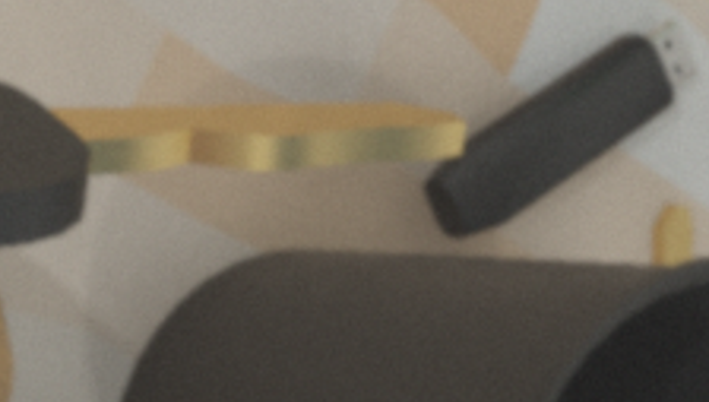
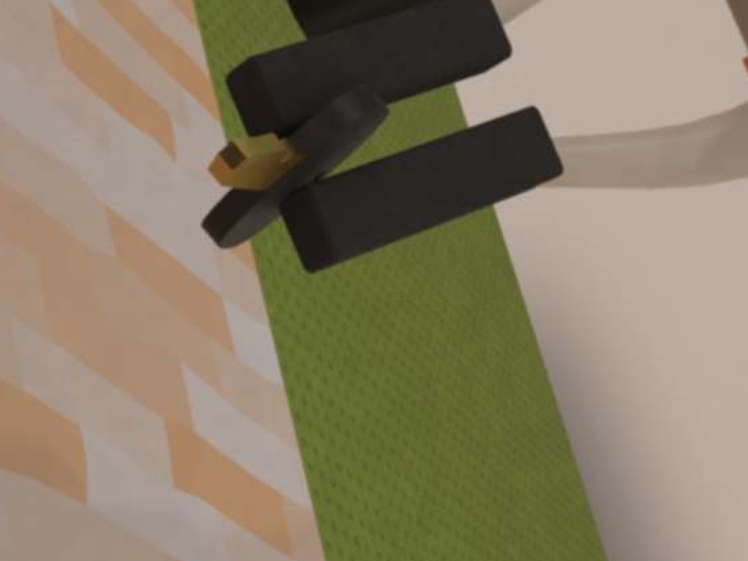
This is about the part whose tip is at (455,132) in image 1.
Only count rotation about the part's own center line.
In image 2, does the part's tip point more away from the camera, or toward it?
toward
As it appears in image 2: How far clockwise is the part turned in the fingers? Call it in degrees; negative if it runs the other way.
-18
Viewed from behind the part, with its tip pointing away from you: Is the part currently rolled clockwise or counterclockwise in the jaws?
clockwise
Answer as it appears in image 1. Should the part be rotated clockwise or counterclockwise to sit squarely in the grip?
counterclockwise
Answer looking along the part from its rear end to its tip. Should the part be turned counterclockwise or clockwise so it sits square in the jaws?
counterclockwise
